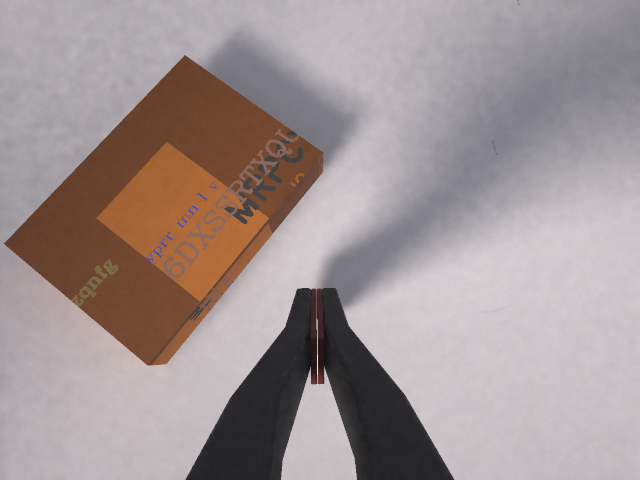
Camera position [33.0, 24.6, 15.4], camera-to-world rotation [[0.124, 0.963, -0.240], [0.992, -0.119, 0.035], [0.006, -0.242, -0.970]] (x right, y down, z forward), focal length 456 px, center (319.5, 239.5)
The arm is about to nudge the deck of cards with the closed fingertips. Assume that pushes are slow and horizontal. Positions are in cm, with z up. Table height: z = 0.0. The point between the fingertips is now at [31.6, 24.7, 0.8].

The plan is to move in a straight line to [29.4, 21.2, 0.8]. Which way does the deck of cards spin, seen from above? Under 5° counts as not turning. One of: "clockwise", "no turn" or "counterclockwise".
clockwise
